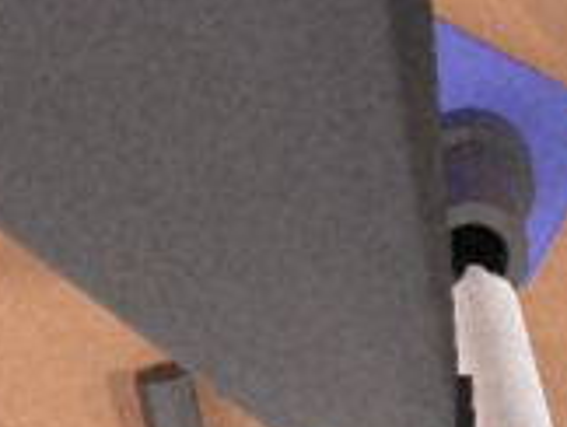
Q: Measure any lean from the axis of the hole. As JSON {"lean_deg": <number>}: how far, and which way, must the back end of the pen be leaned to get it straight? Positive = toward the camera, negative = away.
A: {"lean_deg": -2}
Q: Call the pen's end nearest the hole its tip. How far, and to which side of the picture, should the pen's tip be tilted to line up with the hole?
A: 3° to the right
